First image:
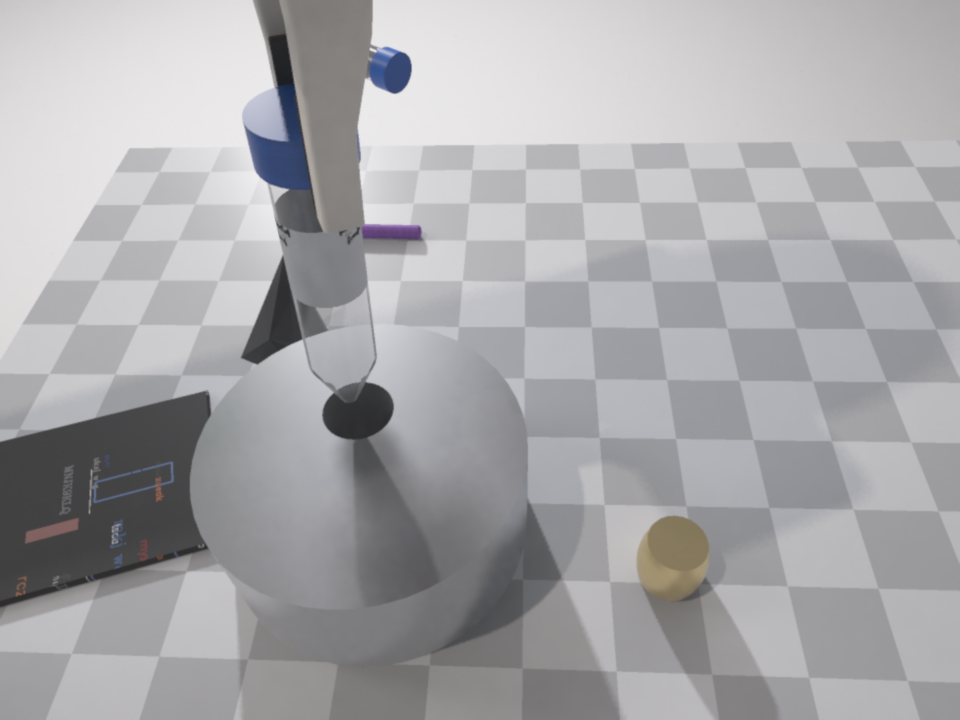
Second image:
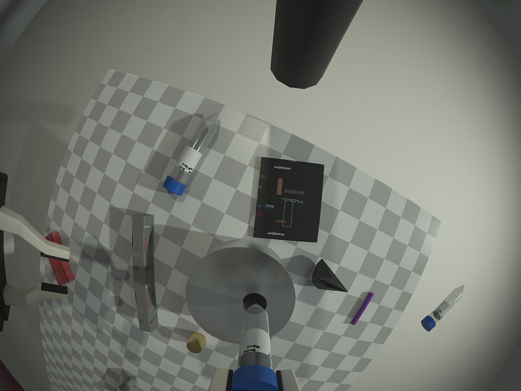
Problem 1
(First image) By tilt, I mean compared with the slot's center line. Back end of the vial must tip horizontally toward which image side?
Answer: Left
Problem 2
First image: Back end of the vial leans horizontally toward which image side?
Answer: Right
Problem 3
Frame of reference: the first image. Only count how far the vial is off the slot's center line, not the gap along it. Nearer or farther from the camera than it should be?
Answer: farther
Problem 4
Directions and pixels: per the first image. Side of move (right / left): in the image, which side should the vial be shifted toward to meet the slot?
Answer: Right
